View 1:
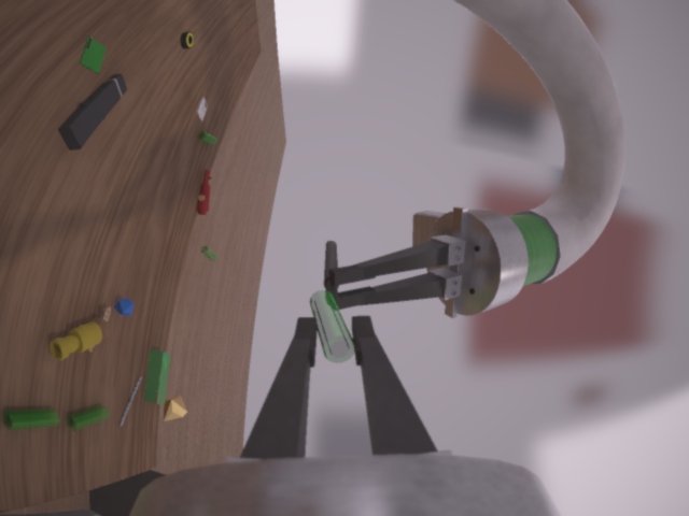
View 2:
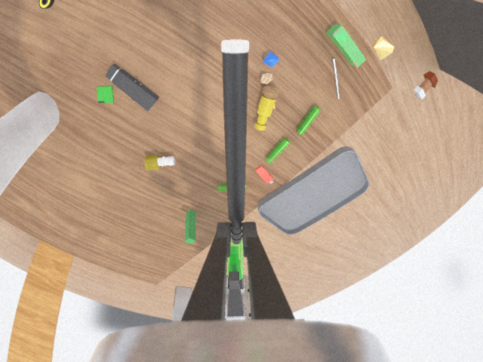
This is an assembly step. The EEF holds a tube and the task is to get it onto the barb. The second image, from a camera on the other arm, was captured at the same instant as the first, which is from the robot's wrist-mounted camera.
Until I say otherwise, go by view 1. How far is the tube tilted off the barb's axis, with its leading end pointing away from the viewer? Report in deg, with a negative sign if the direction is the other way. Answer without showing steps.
1

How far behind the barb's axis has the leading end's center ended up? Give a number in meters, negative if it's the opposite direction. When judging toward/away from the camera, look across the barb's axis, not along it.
-0.001

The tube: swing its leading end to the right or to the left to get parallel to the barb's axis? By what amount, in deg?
Right, 10°
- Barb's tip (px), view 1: [331, 301]
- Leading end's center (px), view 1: [321, 301]
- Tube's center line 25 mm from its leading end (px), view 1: [329, 321]
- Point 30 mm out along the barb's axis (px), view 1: [332, 327]
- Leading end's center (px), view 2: [235, 236]
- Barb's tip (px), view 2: [236, 241]
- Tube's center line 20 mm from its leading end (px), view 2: [235, 253]
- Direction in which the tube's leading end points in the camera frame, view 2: [0.01, -0.86, -0.51]
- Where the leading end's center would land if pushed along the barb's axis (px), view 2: [235, 234]
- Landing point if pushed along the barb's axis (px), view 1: [321, 300]
